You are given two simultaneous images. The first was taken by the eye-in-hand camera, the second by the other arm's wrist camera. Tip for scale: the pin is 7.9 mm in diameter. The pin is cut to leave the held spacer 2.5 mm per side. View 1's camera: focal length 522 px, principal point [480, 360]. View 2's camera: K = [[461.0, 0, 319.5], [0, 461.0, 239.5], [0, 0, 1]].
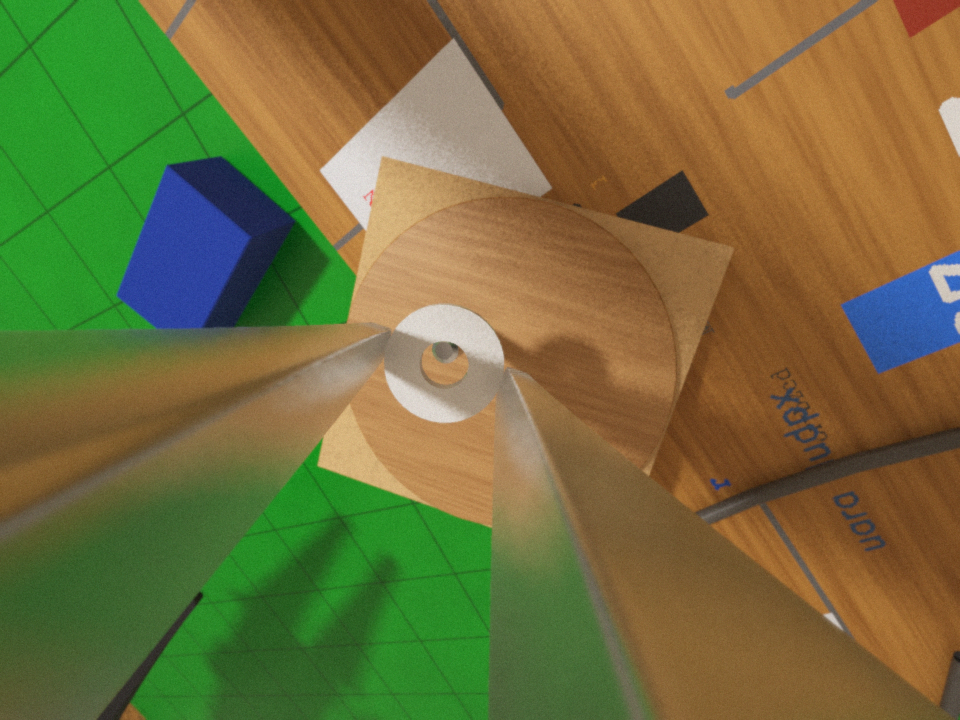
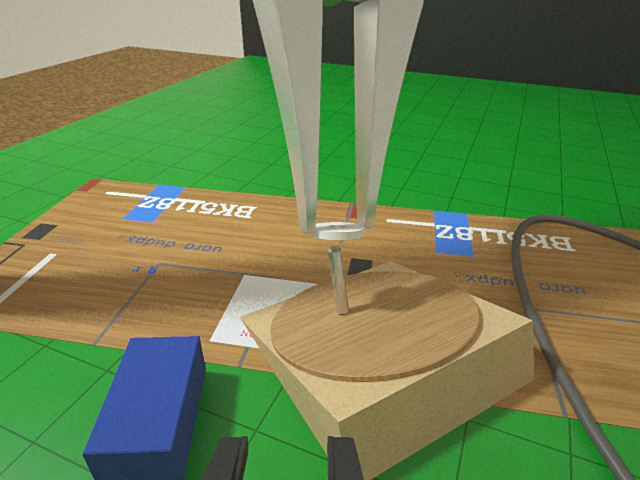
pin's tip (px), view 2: [334, 247]
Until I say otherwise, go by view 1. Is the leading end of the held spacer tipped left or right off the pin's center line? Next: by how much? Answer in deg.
11 degrees left
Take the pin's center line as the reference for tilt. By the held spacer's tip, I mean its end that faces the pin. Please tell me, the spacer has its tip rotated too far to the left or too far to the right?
Too far to the left.
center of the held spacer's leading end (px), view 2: [337, 234]
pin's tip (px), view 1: [443, 350]
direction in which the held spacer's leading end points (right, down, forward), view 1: [0.02, -0.21, 0.98]
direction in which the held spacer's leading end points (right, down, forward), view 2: [0.00, 0.98, 0.21]
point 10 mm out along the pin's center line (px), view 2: [331, 231]
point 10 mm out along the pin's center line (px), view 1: [434, 357]
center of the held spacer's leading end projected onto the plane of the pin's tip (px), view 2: [338, 246]
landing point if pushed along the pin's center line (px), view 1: [452, 356]
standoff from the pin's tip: 7.5 mm
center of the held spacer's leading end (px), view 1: [445, 361]
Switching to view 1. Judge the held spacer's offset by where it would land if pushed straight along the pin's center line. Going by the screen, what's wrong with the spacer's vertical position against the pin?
It's low
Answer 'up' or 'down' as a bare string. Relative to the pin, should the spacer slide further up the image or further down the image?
up
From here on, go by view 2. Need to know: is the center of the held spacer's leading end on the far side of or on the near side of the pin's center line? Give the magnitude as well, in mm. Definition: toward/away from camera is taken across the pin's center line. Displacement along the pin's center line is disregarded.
0.6 mm to the far side
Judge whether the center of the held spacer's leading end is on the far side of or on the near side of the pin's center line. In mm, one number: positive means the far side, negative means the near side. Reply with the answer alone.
0.6
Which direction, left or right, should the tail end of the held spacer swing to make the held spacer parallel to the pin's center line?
left
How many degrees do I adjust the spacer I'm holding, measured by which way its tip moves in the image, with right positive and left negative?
8°
